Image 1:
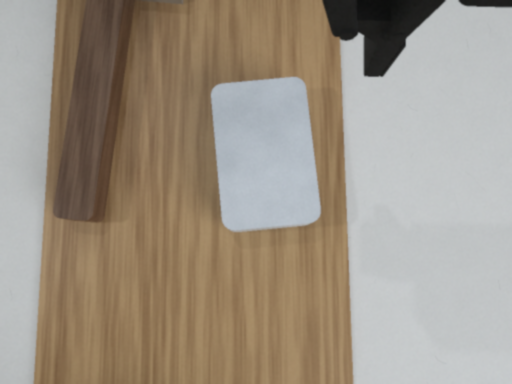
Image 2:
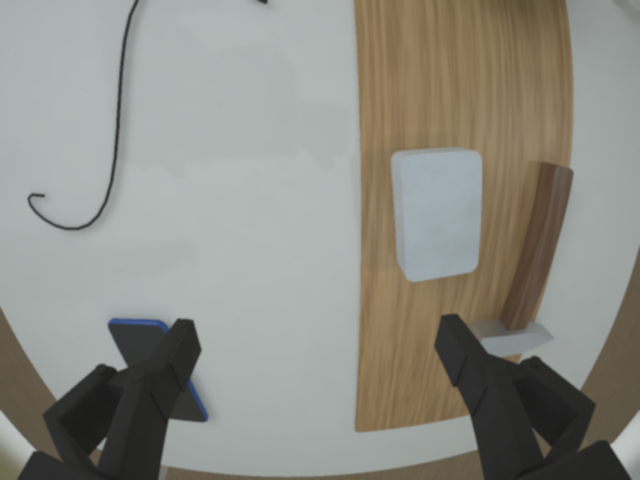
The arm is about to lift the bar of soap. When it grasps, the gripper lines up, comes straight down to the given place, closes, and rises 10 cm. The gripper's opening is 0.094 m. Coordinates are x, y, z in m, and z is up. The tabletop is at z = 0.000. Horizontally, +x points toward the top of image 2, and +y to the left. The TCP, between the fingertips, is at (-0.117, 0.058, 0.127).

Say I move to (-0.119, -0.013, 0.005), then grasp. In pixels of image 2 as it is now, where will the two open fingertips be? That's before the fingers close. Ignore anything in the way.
(349, 231) and (464, 230)

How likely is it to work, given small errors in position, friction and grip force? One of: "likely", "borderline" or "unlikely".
unlikely

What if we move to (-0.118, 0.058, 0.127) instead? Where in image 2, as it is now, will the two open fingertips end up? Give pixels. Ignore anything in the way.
(197, 337) and (437, 333)

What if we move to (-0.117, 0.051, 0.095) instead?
(233, 294) and (430, 290)
